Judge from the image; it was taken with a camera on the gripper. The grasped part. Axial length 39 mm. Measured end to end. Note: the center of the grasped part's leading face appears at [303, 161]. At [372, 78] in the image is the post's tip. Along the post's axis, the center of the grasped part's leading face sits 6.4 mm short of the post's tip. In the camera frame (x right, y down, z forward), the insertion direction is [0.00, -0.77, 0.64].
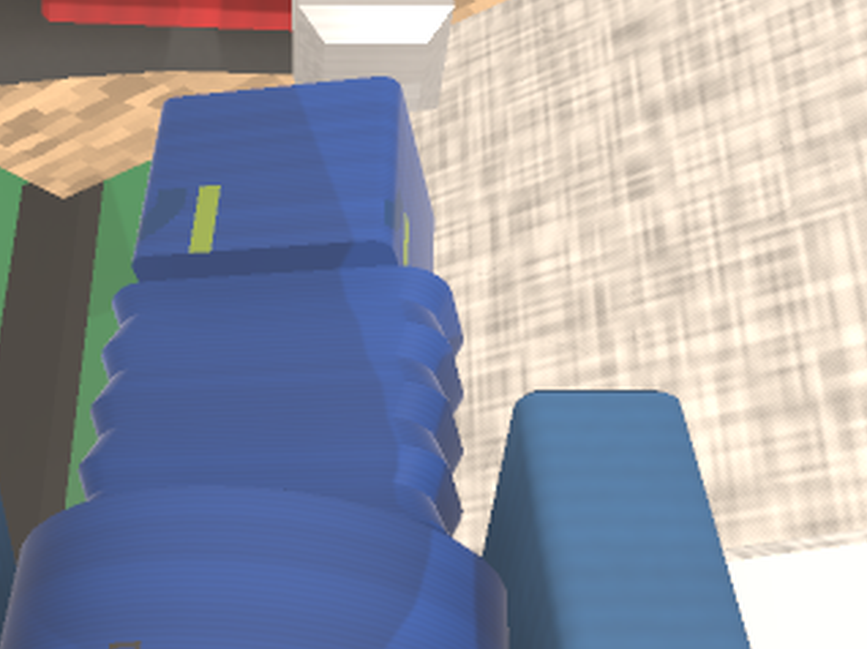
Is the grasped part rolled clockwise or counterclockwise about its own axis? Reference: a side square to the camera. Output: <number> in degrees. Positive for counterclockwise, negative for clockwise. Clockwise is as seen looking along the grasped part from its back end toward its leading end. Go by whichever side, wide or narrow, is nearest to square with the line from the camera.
17
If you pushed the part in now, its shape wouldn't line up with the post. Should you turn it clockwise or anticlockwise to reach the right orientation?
Turn it clockwise.
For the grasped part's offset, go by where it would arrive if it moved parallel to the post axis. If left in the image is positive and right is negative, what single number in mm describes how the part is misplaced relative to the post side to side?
+4 mm
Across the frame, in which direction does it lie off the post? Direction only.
left
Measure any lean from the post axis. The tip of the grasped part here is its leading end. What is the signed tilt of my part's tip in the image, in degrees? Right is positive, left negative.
6°
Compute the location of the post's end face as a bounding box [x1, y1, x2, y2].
[320, 43, 426, 111]
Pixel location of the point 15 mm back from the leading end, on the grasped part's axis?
[279, 395]
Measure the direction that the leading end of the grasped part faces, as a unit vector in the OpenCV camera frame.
[0.10, -0.76, 0.64]
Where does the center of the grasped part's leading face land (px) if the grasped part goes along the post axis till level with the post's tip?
[300, 78]
